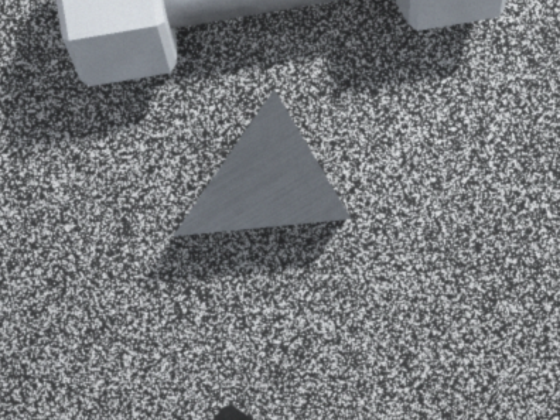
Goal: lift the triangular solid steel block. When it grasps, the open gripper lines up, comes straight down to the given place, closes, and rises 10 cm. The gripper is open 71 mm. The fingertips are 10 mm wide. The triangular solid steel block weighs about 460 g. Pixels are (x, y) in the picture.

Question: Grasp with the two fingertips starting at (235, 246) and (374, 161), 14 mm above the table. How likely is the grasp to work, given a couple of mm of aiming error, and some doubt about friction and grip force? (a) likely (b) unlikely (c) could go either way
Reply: b
